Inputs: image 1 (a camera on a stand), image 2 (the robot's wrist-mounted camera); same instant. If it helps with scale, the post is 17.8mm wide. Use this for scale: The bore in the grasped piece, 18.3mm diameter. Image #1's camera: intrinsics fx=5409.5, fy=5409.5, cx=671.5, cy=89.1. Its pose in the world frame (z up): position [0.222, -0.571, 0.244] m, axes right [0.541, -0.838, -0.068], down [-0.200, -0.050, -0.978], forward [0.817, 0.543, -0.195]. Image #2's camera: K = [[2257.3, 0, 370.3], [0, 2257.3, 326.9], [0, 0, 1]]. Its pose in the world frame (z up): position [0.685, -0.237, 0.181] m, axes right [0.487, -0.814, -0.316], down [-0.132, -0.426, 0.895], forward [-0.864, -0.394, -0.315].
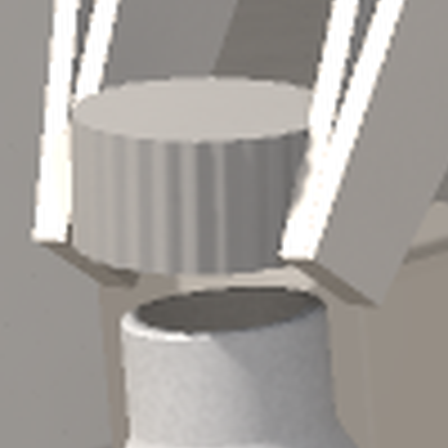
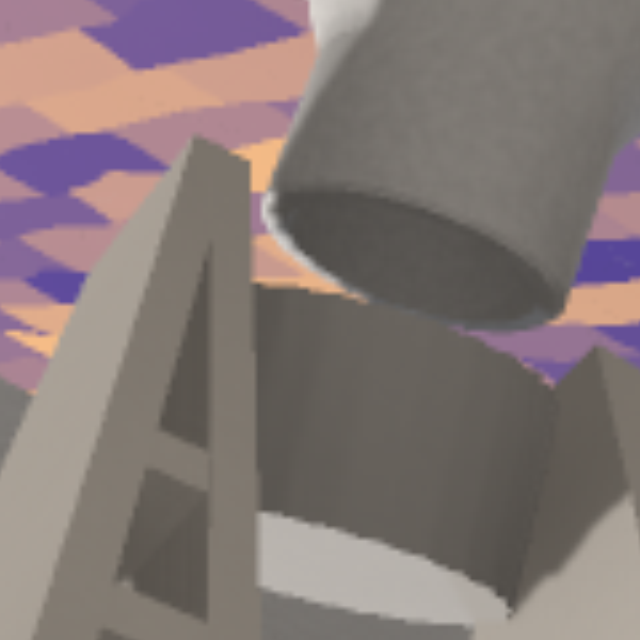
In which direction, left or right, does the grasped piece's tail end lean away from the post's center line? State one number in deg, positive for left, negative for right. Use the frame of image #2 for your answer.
-4.8
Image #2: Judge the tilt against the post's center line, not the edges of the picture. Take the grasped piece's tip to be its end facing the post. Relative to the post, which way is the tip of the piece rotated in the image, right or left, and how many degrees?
Left, 4.8 degrees
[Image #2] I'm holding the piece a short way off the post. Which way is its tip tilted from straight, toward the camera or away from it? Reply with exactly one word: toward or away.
toward
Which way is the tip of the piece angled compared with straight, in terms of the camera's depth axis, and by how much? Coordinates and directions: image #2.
Toward the camera, 2.0°
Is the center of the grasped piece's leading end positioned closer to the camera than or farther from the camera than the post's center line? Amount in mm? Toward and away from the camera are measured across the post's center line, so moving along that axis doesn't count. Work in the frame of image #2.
0.0 mm
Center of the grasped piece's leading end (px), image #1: (205, 239)
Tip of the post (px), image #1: (223, 310)
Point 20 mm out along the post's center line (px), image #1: (203, 83)
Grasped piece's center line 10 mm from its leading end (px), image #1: (203, 126)
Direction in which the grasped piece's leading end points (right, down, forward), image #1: [-0.01, 0.97, 0.24]
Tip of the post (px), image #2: (410, 264)
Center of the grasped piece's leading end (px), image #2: (355, 360)
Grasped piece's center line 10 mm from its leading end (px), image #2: (310, 535)
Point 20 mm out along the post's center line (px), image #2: (292, 600)
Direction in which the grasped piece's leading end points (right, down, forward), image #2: [0.24, -0.93, 0.28]
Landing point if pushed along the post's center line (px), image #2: (392, 257)
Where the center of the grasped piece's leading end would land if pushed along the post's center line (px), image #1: (211, 310)
